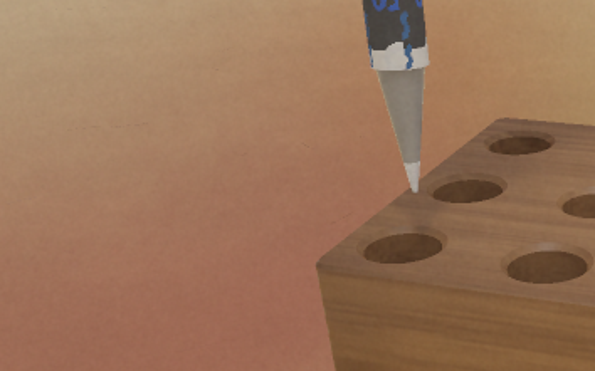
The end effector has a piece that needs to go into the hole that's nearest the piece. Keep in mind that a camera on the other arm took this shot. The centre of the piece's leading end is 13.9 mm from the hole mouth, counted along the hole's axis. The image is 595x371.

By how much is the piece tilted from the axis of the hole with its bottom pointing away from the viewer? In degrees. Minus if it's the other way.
-6.4
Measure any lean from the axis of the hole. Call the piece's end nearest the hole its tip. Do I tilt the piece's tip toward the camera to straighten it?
No.
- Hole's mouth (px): [402, 243]
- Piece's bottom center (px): [415, 191]
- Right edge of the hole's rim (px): [441, 239]
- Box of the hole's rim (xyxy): [363, 228, 441, 260]
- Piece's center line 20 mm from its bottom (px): [405, 109]
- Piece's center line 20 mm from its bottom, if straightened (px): [405, 111]
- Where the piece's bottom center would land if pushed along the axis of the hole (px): [421, 243]
